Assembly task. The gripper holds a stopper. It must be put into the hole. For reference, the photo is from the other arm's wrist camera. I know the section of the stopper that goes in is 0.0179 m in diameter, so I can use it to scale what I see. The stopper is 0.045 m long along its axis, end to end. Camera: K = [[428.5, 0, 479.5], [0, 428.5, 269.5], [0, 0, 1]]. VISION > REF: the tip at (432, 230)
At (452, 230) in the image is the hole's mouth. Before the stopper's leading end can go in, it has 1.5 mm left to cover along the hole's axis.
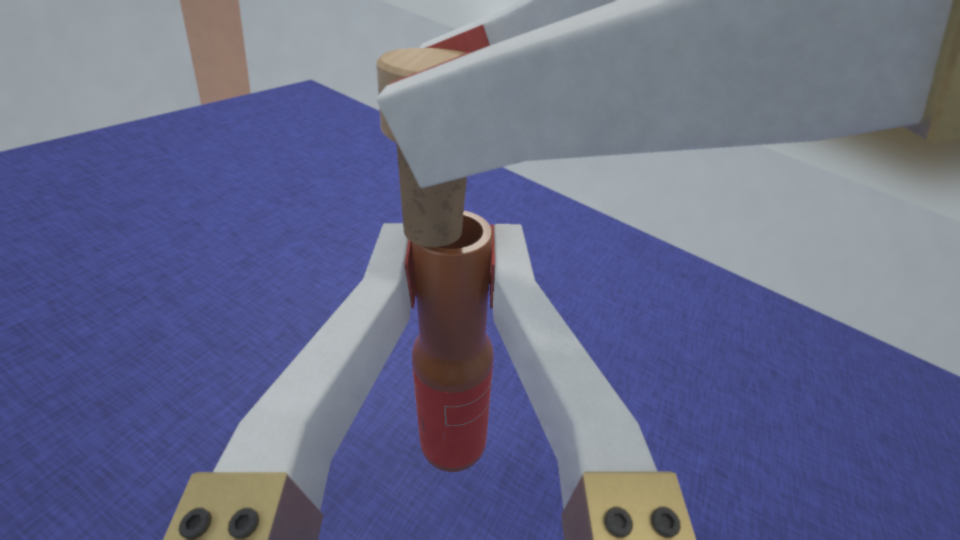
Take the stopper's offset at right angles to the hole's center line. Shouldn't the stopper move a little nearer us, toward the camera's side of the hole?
No

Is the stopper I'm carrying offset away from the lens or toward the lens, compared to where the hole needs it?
It's offset toward the lens.

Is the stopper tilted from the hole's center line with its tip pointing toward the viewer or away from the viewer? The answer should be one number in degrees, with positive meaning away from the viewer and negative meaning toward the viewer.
-1

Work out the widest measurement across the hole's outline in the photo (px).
63

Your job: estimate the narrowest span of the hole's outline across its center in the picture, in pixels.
35

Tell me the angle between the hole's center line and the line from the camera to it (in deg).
56

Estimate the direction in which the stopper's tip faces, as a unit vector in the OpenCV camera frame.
[-0.07, 0.79, 0.61]

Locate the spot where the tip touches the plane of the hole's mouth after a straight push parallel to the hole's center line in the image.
(433, 234)
